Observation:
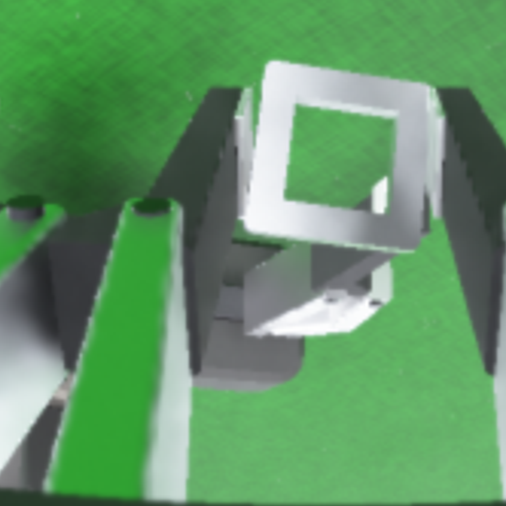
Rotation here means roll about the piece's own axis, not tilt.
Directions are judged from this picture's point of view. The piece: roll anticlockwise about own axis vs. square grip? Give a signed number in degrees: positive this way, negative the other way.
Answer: -6
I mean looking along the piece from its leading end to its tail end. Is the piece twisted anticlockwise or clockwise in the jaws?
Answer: Anticlockwise
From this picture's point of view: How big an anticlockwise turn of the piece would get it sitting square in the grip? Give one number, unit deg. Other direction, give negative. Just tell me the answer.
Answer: 6
